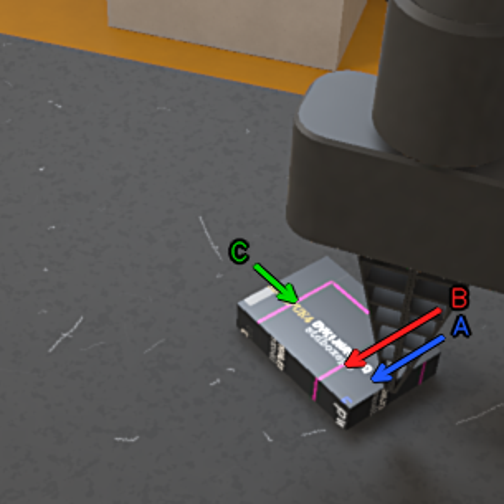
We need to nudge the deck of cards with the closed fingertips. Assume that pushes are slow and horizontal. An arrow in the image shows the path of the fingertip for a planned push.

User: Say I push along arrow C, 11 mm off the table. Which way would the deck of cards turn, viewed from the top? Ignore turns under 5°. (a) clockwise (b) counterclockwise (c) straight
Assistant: c
